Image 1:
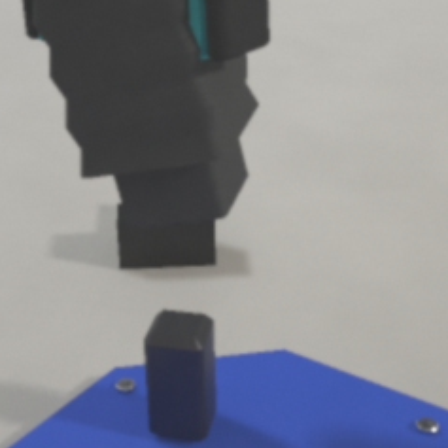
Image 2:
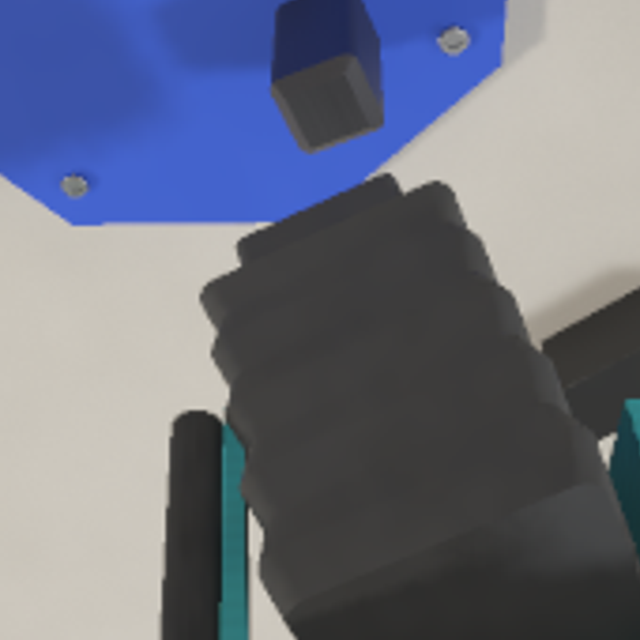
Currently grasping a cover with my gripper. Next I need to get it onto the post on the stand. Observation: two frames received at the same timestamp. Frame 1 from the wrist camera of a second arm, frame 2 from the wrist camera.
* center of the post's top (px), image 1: (178, 322)
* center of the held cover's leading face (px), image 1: (190, 201)
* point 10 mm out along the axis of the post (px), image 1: (176, 274)
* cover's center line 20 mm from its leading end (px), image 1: (161, 97)
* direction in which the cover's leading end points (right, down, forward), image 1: [0.27, 0.91, 0.30]
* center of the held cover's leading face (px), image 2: (341, 269)
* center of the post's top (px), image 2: (327, 113)
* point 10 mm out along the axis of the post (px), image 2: (327, 160)
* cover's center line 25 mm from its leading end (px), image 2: (398, 414)
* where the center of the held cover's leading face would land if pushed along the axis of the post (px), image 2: (340, 161)
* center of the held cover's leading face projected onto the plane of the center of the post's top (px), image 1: (194, 303)
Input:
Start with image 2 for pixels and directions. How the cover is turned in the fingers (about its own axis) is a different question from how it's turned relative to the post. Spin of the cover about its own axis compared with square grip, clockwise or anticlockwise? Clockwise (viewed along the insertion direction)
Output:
anticlockwise
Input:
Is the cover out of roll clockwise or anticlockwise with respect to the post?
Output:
clockwise
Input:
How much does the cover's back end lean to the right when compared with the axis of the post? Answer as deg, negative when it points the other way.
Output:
12
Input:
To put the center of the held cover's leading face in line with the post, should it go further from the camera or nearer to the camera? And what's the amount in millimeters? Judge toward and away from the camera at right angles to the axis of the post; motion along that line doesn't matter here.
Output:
7 mm nearer
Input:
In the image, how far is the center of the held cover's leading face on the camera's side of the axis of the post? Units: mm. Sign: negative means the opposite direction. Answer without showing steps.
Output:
-7
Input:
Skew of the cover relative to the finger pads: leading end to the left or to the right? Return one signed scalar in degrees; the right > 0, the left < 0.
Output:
-8
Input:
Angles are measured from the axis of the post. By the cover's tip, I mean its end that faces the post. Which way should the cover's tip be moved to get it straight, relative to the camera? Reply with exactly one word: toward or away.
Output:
toward
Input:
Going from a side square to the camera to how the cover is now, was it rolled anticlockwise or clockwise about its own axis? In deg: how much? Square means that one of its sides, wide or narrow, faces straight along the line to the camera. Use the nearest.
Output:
3° anticlockwise
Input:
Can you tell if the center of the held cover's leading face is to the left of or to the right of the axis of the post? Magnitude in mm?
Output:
2 mm right
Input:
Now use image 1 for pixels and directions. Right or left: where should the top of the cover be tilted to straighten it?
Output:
right
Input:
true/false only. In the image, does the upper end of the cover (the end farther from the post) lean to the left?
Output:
true
